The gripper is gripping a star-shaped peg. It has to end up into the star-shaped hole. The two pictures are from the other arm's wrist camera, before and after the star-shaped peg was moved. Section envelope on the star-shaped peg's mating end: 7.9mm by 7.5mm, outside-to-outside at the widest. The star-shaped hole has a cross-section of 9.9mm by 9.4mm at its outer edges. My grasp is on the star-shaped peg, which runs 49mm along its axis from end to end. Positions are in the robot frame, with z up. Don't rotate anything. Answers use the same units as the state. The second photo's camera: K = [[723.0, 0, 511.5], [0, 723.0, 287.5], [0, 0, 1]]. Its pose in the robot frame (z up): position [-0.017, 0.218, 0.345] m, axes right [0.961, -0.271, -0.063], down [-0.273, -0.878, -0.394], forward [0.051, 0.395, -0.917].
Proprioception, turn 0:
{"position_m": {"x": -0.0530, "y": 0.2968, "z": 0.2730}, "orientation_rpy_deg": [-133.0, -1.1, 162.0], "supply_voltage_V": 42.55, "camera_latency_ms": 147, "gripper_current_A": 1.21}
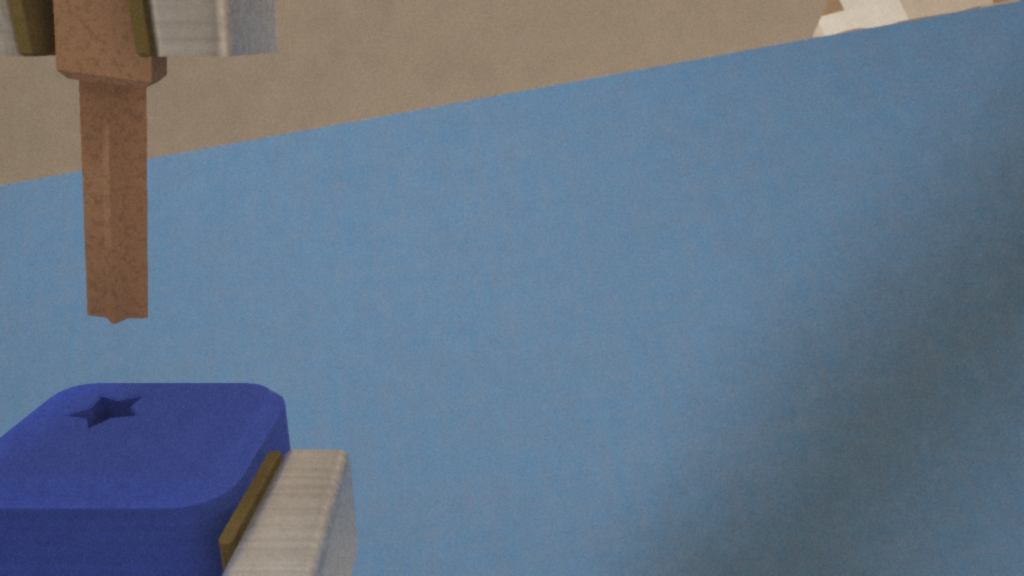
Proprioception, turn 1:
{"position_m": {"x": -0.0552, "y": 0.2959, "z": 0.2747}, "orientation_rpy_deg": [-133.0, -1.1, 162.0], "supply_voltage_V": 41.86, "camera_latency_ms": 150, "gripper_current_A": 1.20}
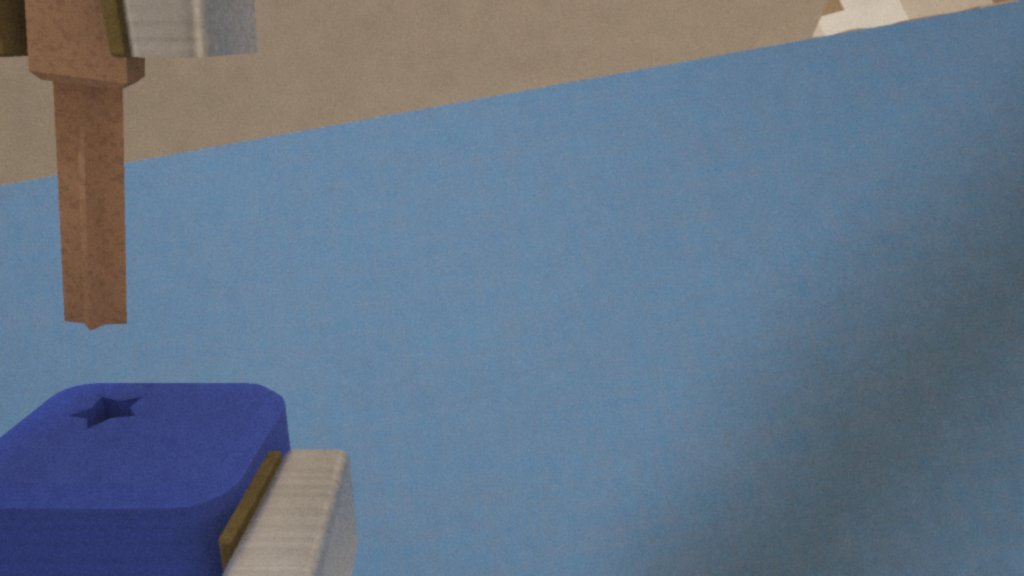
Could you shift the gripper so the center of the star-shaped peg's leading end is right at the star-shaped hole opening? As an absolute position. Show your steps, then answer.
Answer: Now at {"x": -0.0552, "y": 0.2959, "z": 0.2747}
Move by {"x": -0.0018, "y": -0.0121, "z": -0.0042}
x: -0.0552 - 0.0018 = -0.0570
y: 0.2959 - 0.0121 = 0.2838
z: 0.2747 - 0.0042 = 0.2705
Answer: {"x": -0.0570, "y": 0.2838, "z": 0.2705}
